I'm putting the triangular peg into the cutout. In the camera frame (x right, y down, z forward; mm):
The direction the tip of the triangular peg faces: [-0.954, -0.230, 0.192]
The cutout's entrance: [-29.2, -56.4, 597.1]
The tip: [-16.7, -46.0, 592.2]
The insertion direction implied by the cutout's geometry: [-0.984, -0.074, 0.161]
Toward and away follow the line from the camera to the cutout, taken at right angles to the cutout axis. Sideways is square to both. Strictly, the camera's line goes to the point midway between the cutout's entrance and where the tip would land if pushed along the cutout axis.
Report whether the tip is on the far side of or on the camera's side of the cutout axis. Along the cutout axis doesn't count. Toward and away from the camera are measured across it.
camera's side

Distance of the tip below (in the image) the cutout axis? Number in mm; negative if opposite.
+9.2

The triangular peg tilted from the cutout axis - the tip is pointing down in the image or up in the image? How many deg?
9 deg up

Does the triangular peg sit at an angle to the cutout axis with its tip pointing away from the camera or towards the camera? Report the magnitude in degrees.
3 deg away
